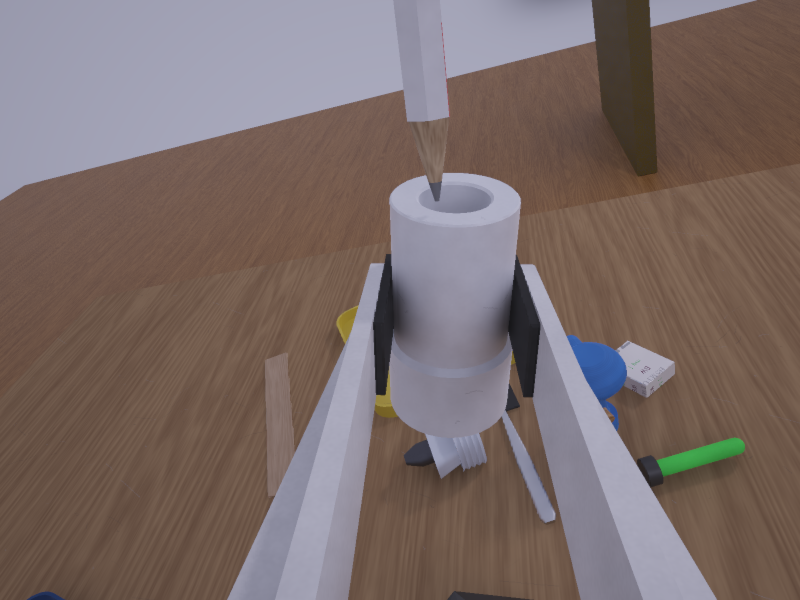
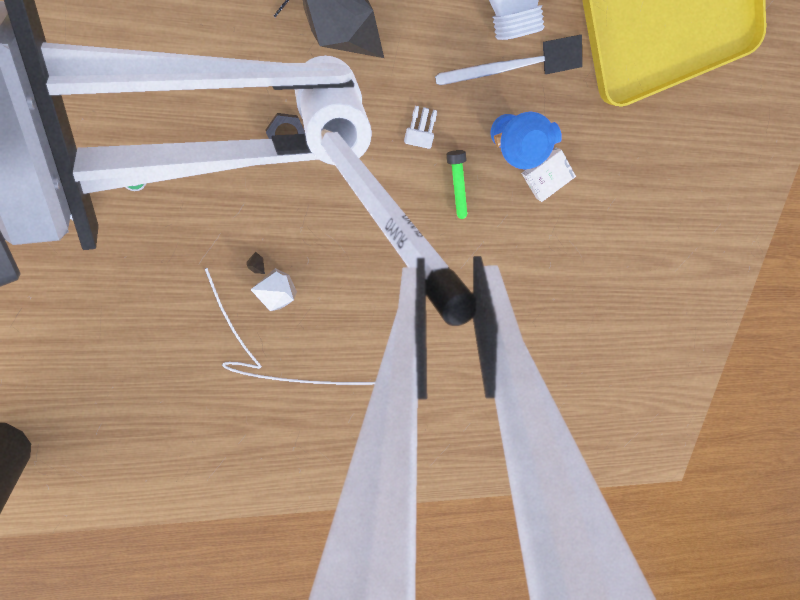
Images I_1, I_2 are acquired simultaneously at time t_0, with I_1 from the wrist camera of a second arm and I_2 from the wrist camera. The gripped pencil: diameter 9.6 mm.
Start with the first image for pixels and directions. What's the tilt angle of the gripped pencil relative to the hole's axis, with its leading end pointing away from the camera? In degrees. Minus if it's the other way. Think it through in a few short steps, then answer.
If it were straight, the gripped pencil would be seen about 66° from end-on
It's seen about 74° from end-on
Its tail end leans 74 - 66 = 8° farther from the camera, so its leading end points closer to the camera
=> -8
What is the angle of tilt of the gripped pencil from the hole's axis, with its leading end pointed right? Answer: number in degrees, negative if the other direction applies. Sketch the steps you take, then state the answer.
Leading end at (437, 200)
30 mm back along its center line: (421, 47)
If it were straight, that would be at (439, 48)
The difference has a component of 18.4 px left
At about 5.38 px/mm, that's 18.4 / 5.38 = 3.4 mm
Its tail end leans asin(3.4 / 30) = 7° that way, so its leading end points right
=> +7
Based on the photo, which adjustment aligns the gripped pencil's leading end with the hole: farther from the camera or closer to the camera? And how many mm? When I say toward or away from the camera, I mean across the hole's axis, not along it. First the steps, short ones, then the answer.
The first image: leading end at (437, 200), hole at (454, 196)
The second image: leading end at (321, 129), hole at (339, 135)
Let g be the gap along the axis, d the offset away from the first image's camera, and s the offset to the right in the first image
s ≈ -3.8 mm
In the first image it looks -1.0 mm out along the axis: 0.92 g + 0.4 d + 0.01 s = -1.0
In the second image it looks -6.6 mm across the axis (right is positive): 0.96 d - 0.29 s = -6.6
Solving: g = 2.4 mm, d = -8.0 mm
=> 8.0 mm farther
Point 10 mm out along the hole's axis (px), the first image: (456, 153)
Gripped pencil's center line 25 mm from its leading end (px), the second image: (336, 148)
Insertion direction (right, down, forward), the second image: [-0.21, -0.63, 0.75]
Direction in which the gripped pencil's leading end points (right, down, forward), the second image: [-0.35, -0.52, 0.78]
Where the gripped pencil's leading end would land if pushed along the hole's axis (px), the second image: (321, 127)
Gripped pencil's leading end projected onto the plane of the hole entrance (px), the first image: (436, 211)
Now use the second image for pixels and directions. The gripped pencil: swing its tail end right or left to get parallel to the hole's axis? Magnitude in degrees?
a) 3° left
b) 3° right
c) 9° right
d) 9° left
d
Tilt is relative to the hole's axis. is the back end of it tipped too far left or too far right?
right
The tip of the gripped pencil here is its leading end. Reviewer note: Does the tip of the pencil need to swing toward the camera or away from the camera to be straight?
The tip needs to swing 4° toward the camera.
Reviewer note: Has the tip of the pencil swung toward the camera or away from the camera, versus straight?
The tip has swung 4° away from the camera.
